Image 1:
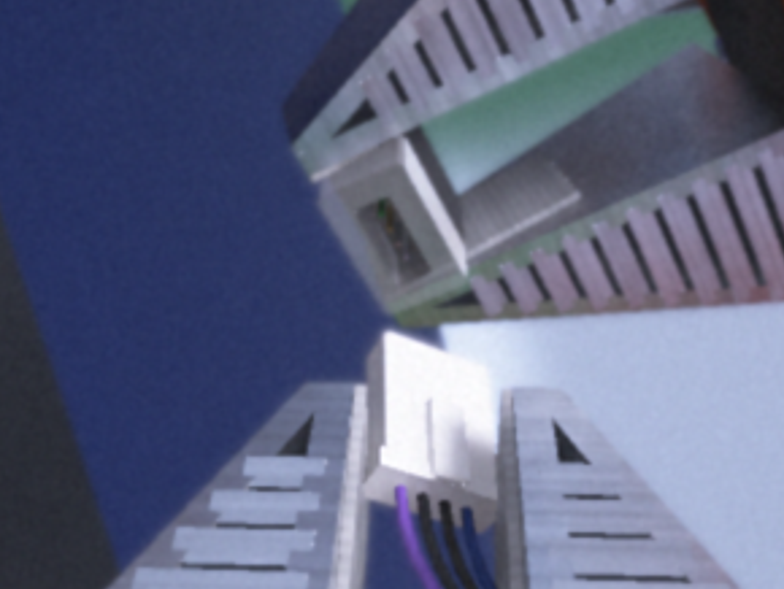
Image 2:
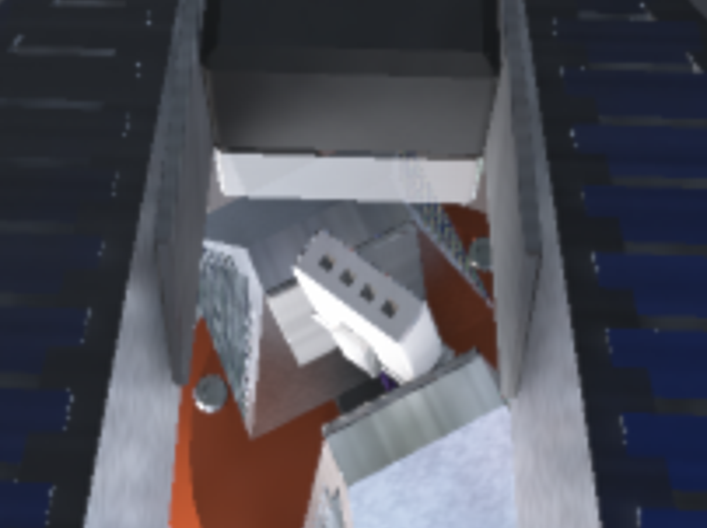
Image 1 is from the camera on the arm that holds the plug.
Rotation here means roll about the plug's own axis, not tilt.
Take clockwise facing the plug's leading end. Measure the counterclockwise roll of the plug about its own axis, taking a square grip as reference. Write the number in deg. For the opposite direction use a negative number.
28
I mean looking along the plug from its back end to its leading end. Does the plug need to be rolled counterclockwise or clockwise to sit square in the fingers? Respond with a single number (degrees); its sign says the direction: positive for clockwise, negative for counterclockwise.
-28
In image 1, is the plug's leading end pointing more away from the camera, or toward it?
away
